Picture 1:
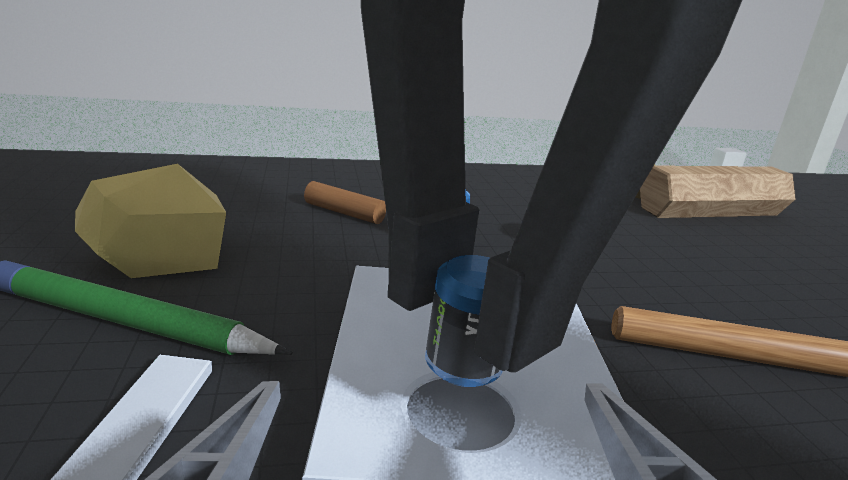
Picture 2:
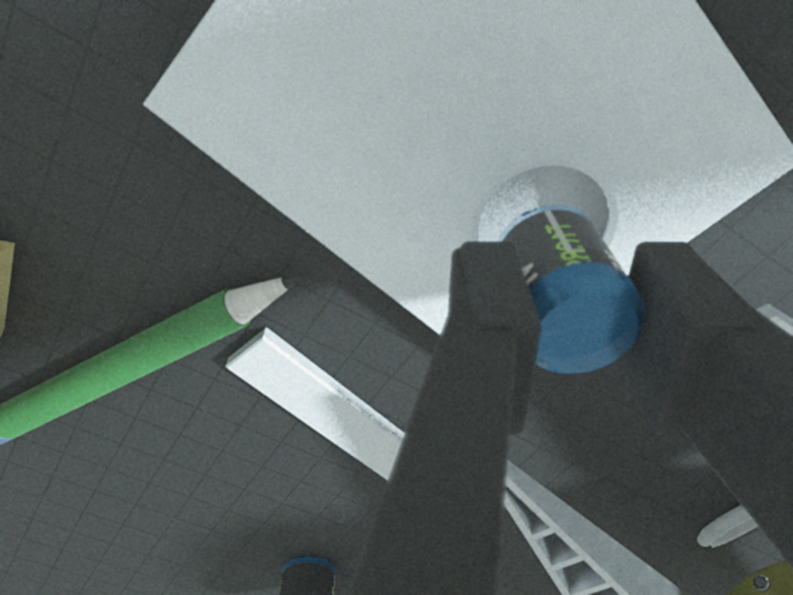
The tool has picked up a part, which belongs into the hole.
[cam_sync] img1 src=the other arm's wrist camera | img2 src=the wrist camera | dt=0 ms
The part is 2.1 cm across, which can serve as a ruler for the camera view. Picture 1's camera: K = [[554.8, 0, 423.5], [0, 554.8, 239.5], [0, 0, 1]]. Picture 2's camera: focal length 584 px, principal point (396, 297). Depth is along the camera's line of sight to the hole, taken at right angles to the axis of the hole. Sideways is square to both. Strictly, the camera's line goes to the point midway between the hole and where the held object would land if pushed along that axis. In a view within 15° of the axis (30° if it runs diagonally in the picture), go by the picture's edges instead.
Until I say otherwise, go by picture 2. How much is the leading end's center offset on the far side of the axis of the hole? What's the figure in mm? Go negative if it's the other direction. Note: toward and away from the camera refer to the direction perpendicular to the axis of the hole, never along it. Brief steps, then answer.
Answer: Picture 2: leading end at (542, 246), hole at (544, 228)
Picture 1: leading end at (463, 365), hole at (461, 407)
Let g be the gap along the axis, d the offset away from picture 2's camera, and s the offset to the right in picture 2
s ≈ -1.7 mm
In picture 2 it looks 3.1 mm out along the axis: 0.53 g + 0.85 d + 0.01 s = 3.1
In picture 1 it looks 10.6 mm out along the axis: 0.76 g - 0.63 d - 0.12 s = 10.6
Solving: g = 11.0 mm, d = -3.2 mm
So: -3.2
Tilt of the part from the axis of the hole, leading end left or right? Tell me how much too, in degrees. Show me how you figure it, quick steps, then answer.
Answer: Leading end at (542, 246)
20 mm back along its center line: (570, 302)
If it were straight, that would be at (565, 303)
The difference has a component of 4.7 px right
At about 5.82 px/mm, that's 4.7 / 5.82 = 0.8 mm
Its rear end leans asin(0.8 / 20) = 2° that way, so its leading end points left
So: 2° left
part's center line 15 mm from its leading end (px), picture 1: (471, 318)
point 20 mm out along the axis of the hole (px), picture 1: (470, 345)
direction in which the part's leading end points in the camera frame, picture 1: [-0.12, 0.89, 0.43]
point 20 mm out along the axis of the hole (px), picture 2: (565, 278)
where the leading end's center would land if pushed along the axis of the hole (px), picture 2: (532, 220)
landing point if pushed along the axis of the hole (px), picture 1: (458, 398)
